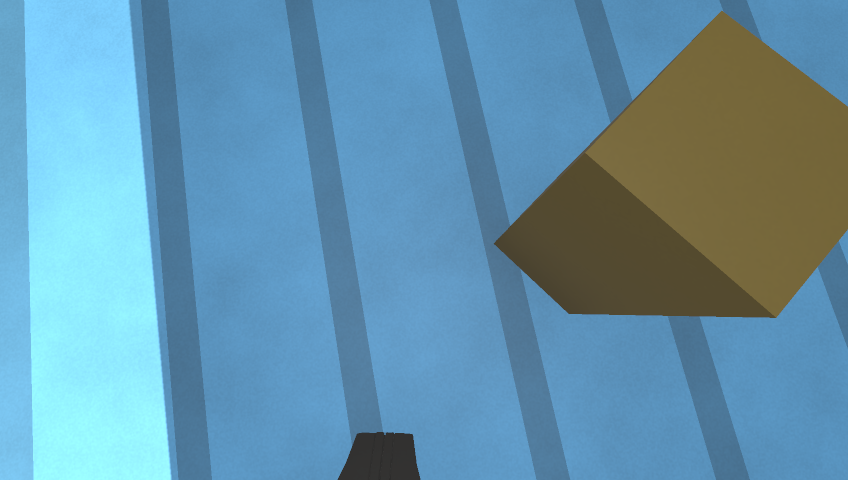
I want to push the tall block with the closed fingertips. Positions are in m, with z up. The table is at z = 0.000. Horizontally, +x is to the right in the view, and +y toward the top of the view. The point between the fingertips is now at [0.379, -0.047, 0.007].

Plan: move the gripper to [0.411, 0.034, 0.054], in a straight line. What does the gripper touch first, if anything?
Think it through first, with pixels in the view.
Path of the gripper's tip: [385, 441] to [543, 50]
Height above the table: 0.007 m to 0.054 m
After 0.069 m, a finger hits the tall block at [541, 197].
Answer: The tall block
